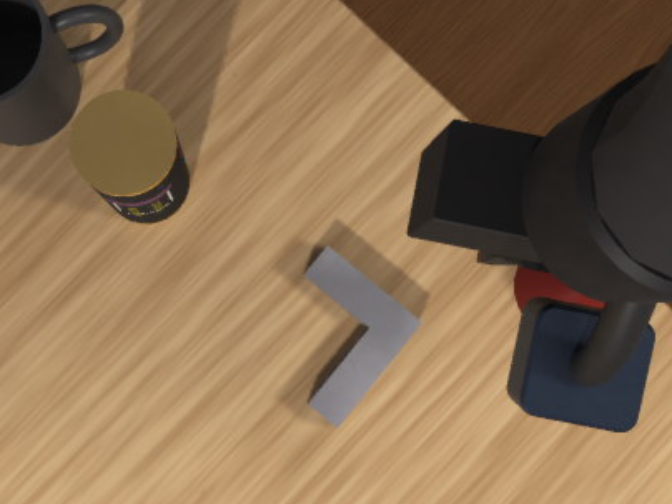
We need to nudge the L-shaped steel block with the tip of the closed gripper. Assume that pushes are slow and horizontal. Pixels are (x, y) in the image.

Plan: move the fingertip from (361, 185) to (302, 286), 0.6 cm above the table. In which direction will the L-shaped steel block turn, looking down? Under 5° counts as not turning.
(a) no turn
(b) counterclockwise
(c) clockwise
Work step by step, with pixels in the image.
In the image, it goes mostly down.
The center of mass is at (357, 333).
The push's line passes left of the center of mass.
Pushing down, left of the center of mass, turns it counterclockwise.
Answer: b
